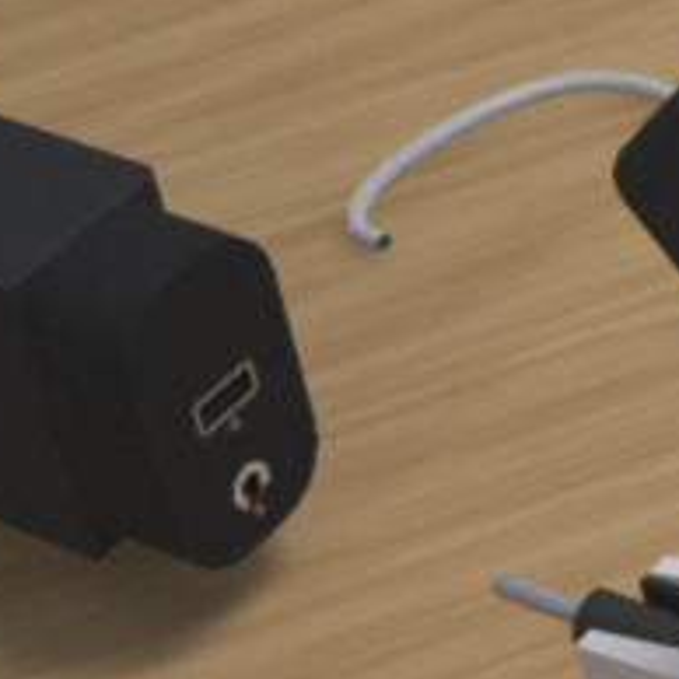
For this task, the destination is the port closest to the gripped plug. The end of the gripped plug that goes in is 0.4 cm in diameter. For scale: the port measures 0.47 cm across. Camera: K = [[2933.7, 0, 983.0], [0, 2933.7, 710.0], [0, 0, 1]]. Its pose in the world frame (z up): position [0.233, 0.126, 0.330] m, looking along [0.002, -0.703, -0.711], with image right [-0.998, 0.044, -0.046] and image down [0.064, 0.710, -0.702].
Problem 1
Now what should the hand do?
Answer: It's lined up and straight, so push it straight in.

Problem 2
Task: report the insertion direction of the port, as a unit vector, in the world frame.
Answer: [0.84, -0.54, 0.00]

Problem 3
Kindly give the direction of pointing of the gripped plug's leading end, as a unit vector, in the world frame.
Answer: [0.84, -0.54, 0.00]
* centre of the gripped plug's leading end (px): (497, 582)
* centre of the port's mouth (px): (251, 485)
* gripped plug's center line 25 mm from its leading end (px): (629, 633)
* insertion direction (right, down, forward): [-0.87, -0.33, 0.38]
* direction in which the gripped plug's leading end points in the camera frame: [-0.87, -0.33, 0.38]
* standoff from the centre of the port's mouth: 49.1 mm
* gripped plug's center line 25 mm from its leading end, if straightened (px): (629, 633)
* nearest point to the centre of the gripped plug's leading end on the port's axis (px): (496, 579)
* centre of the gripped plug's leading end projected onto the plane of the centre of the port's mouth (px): (252, 487)
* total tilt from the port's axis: 0°
